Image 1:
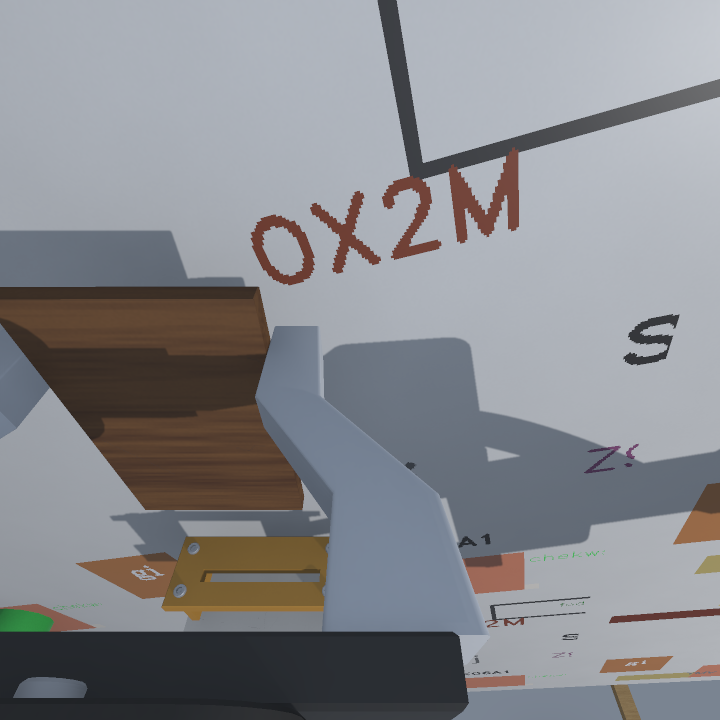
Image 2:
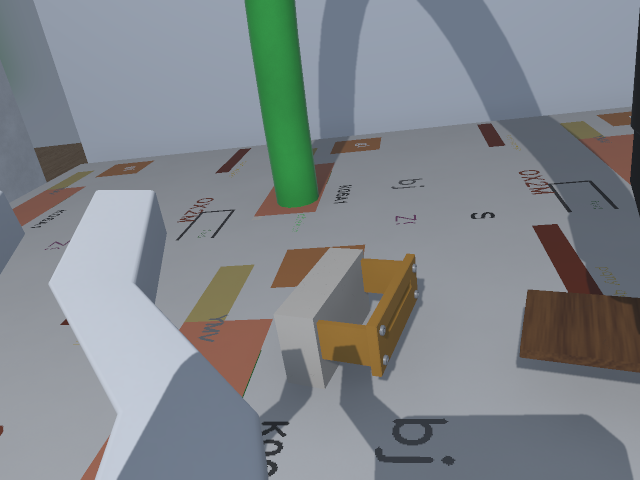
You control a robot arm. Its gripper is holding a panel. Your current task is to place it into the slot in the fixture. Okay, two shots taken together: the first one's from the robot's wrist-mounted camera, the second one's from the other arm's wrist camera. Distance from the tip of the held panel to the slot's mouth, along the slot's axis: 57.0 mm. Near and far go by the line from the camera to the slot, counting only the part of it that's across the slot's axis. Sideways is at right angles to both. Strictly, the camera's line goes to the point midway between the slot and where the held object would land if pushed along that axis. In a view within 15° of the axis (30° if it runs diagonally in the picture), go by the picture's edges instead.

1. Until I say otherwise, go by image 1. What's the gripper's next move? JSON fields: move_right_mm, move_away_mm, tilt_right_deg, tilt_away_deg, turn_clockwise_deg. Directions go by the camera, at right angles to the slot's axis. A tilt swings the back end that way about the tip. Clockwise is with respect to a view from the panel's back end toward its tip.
{"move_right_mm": 0.0, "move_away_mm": -0.2, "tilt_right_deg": 0, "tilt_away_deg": 0, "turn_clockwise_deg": 0}
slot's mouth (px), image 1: (260, 575)
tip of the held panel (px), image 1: (226, 503)
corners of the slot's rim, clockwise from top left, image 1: (203, 569), (320, 569), (319, 582), (199, 582)
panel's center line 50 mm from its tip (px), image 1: (170, 388)
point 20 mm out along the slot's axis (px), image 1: (250, 554)
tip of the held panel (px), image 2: (523, 320)
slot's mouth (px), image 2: (399, 307)
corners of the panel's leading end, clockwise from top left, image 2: (527, 289), (527, 297), (519, 357), (519, 348)
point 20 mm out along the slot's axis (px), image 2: (440, 311)
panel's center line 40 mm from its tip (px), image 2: (627, 331)
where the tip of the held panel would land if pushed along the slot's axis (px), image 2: (399, 307)
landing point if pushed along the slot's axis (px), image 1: (260, 575)
